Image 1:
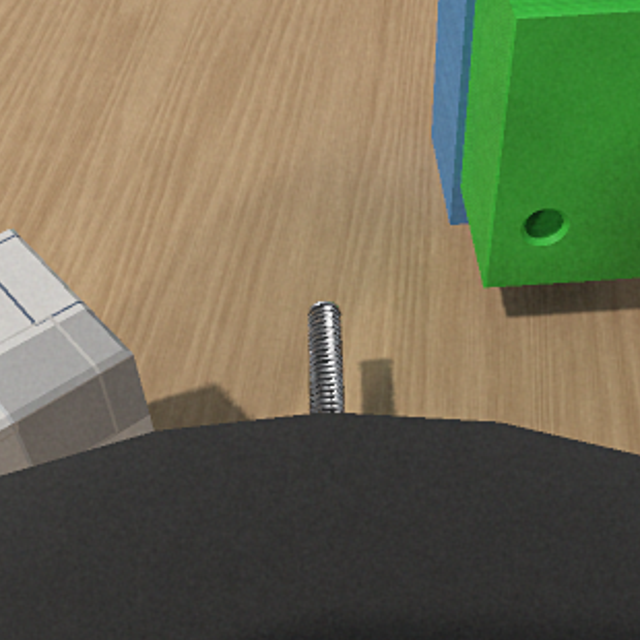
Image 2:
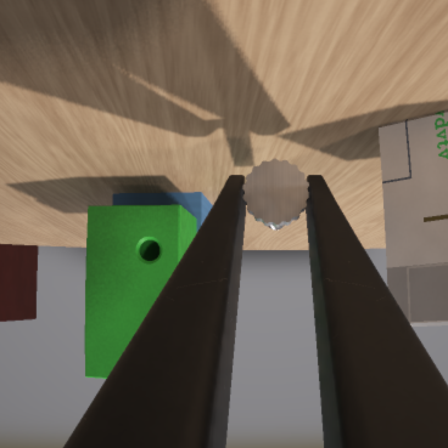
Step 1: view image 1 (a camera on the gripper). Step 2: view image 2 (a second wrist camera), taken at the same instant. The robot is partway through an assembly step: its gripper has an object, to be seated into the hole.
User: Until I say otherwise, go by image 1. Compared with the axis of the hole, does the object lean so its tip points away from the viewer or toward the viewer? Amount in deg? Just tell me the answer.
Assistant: away, 0.5°
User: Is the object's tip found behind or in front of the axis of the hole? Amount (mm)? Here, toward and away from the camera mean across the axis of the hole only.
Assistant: 0 mm
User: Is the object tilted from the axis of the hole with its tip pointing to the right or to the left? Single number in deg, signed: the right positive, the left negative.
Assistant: 2.0
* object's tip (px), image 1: [324, 311]
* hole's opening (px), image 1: [545, 227]
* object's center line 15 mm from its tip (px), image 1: [326, 375]
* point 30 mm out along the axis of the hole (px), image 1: [582, 351]
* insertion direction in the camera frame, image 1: [-0.06, -0.75, 0.66]
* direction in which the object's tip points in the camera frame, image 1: [-0.02, -0.75, 0.66]
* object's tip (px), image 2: [276, 220]
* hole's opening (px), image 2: [149, 250]
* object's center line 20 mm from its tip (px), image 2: [276, 209]
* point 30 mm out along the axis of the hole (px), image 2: [120, 239]
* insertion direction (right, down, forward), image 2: [0.06, 0.27, 0.96]
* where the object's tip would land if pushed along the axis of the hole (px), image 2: [277, 225]
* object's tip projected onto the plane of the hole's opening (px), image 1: [321, 272]
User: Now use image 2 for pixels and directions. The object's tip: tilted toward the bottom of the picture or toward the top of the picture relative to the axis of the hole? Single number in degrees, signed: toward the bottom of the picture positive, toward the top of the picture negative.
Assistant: -0.1
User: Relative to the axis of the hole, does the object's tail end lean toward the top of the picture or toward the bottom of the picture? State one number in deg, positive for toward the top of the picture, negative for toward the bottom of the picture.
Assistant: -0.1
